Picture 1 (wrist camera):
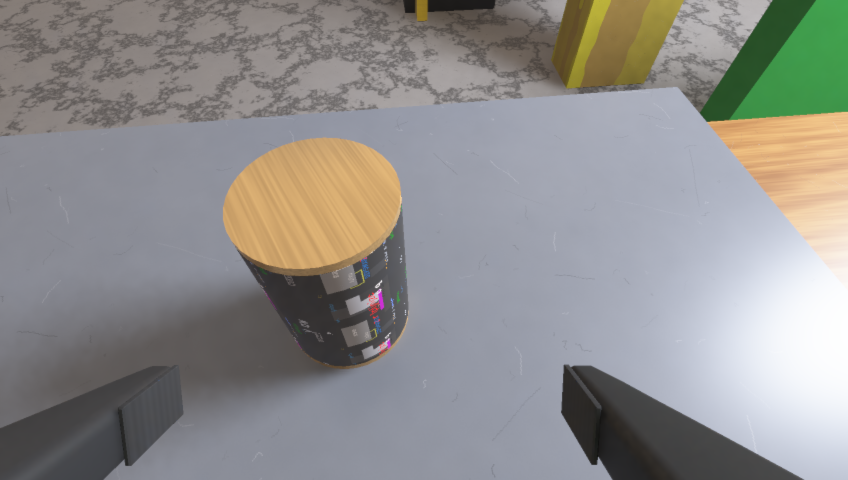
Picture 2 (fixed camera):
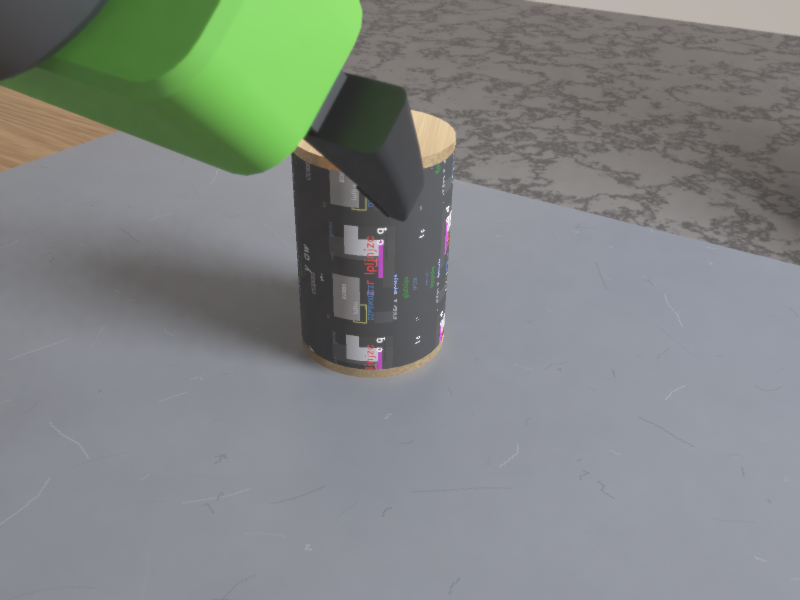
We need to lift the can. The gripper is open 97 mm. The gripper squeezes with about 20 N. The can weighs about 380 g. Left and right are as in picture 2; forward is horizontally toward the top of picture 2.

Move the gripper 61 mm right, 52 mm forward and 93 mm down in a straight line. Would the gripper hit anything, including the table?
Yes
